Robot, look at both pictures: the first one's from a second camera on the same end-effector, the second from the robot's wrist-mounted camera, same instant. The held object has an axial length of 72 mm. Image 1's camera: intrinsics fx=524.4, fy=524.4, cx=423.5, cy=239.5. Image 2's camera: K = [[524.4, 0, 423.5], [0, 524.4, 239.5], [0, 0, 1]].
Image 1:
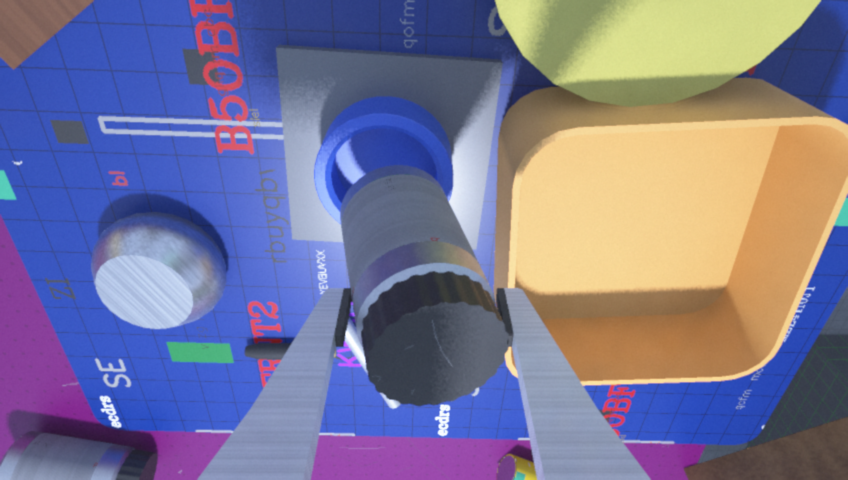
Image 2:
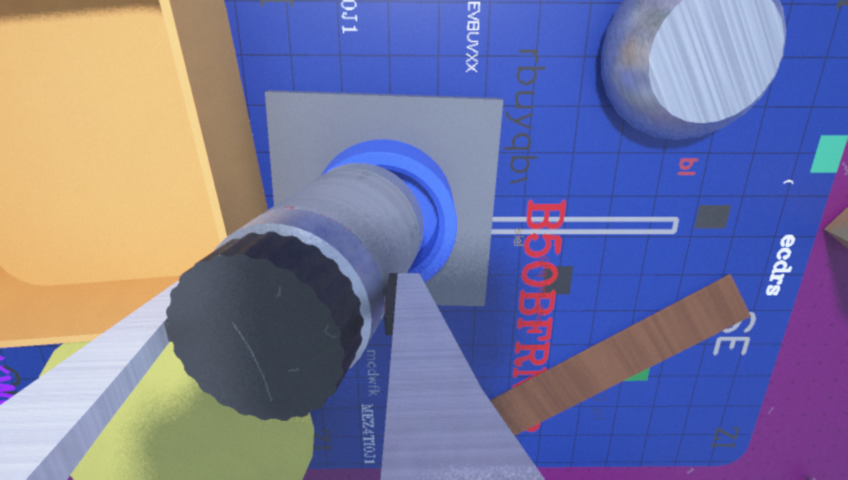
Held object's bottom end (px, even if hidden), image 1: (393, 211)
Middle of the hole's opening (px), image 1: (384, 181)
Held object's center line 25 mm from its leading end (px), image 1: (405, 250)
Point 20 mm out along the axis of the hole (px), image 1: (380, 207)
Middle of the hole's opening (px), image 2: (380, 227)
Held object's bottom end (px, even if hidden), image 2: (365, 221)
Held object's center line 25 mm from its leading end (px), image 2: (338, 251)
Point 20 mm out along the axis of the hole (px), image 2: (376, 251)
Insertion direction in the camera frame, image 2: [-0.01, -0.39, 0.92]
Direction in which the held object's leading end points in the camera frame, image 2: [0.20, -0.36, 0.91]
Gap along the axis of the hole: 11 mm
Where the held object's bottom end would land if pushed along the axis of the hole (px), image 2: (368, 210)
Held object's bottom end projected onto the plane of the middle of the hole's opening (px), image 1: (395, 196)

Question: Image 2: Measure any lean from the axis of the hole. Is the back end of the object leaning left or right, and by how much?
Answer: Left, 12°

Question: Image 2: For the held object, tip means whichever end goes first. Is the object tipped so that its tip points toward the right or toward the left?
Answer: Its tip points toward the right.

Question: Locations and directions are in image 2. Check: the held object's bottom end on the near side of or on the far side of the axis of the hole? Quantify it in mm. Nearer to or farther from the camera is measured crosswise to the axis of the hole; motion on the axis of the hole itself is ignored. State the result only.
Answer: 5 mm to the near side

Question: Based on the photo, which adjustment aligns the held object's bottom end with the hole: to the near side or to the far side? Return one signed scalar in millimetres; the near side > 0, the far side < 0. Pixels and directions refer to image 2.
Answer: -5

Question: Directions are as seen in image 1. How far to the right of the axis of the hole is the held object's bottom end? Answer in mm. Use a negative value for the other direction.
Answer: 5

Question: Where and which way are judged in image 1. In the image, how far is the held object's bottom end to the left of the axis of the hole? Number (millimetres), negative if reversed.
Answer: -5
